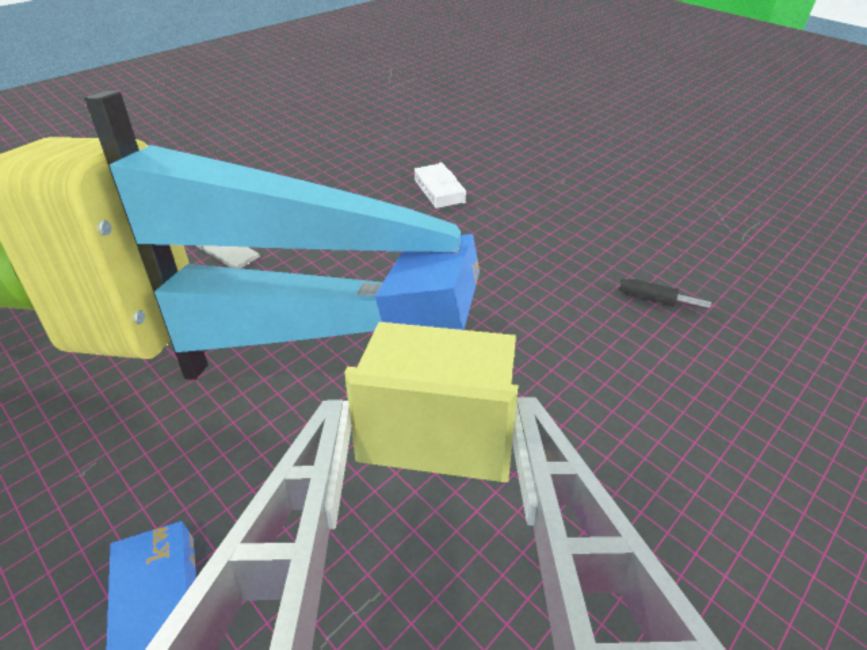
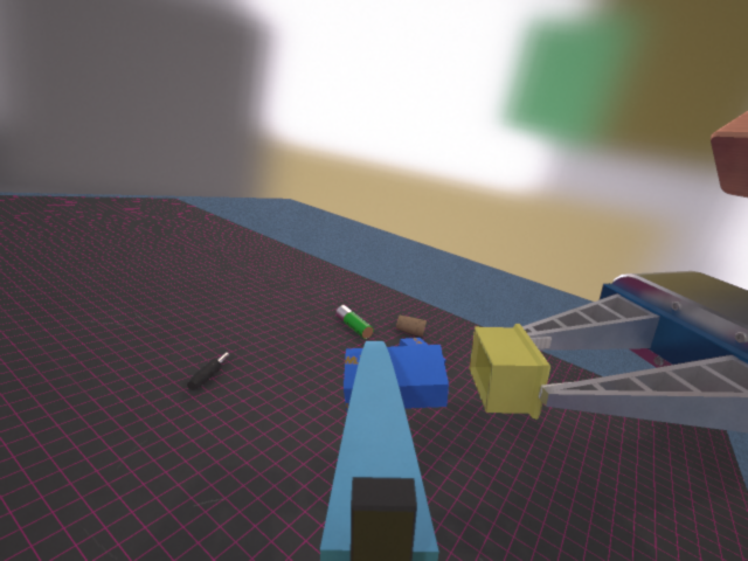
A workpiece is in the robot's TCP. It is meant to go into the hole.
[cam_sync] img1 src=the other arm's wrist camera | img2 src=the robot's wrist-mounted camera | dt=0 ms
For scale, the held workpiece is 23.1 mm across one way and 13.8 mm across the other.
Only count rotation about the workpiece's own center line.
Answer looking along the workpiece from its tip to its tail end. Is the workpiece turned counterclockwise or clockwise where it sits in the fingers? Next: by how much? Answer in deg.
11° counterclockwise
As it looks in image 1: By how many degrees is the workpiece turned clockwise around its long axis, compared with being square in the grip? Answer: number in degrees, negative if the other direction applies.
-11
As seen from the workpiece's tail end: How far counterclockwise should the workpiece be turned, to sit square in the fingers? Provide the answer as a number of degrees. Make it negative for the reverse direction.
+11
